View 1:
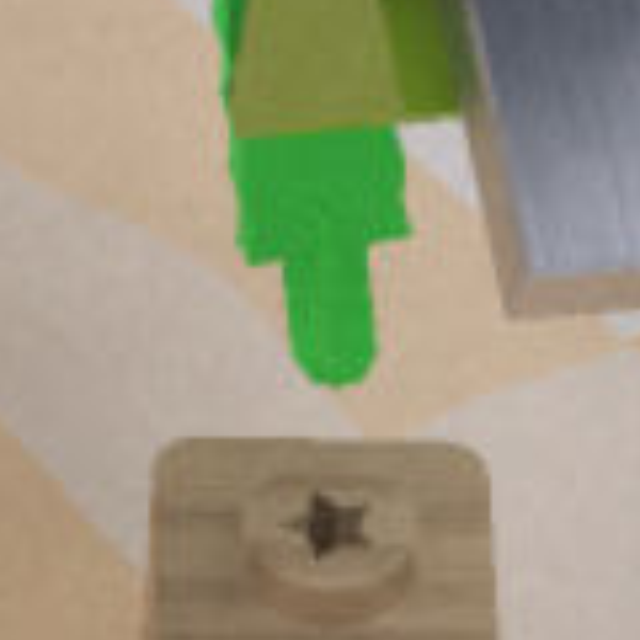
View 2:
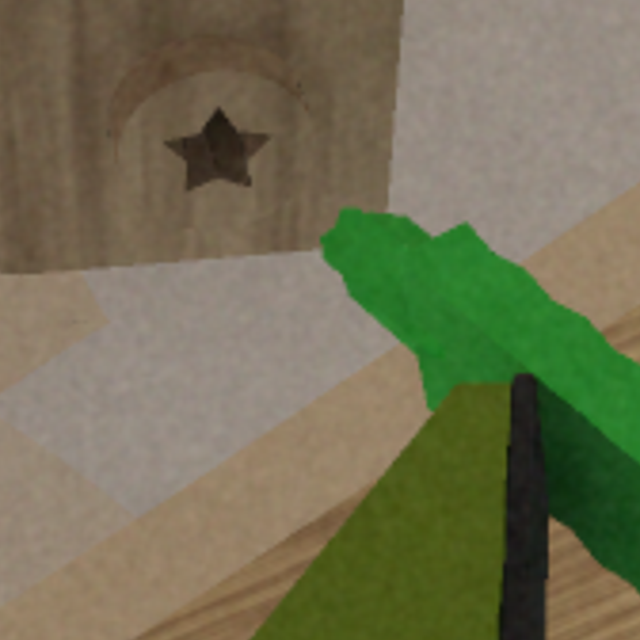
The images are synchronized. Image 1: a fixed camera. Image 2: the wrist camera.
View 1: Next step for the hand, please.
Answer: Tilt the held component's back end 10° right and 19° closer to the camera, pivoting on its tip. Roll it 11° clockwise, as seen from its back end. Move the held component 5.9 mm closer to the camera. Then push it straight in.
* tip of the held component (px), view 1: [339, 379]
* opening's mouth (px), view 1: [330, 525]
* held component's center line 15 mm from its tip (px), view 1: [317, 168]
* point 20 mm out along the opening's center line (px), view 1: [349, 305]
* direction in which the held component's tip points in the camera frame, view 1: [0.12, 0.86, 0.50]
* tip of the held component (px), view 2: [346, 231]
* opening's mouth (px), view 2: [218, 153]
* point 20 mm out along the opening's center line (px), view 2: [287, 389]
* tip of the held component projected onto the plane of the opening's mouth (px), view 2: [318, 150]
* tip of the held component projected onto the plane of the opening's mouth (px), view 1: [332, 461]
